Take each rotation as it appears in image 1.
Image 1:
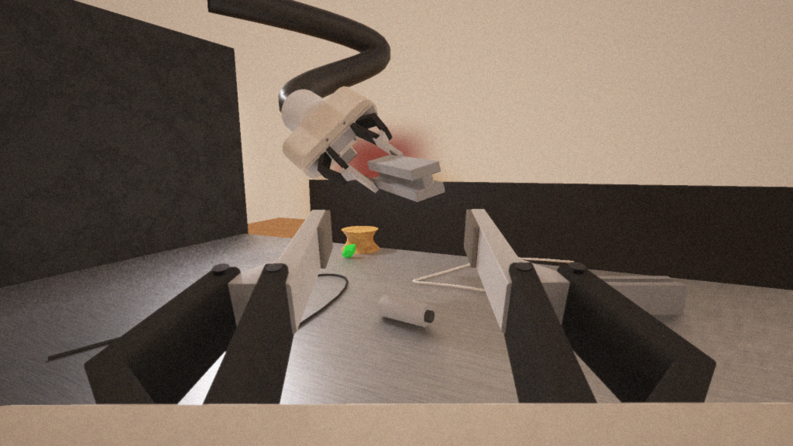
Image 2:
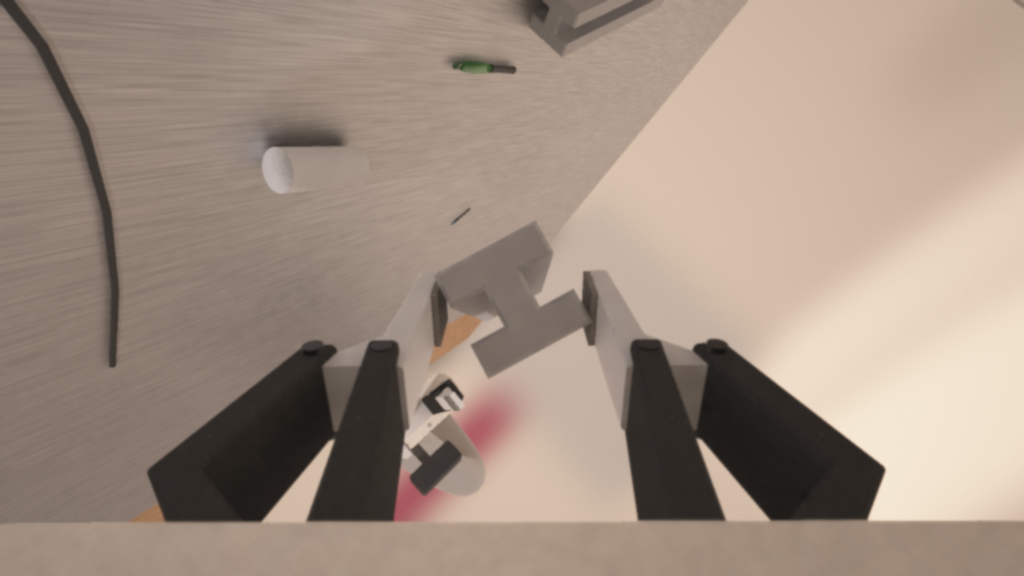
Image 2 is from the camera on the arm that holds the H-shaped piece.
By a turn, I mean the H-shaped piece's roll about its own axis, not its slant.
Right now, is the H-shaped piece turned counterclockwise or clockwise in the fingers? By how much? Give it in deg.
Clockwise, 28 degrees
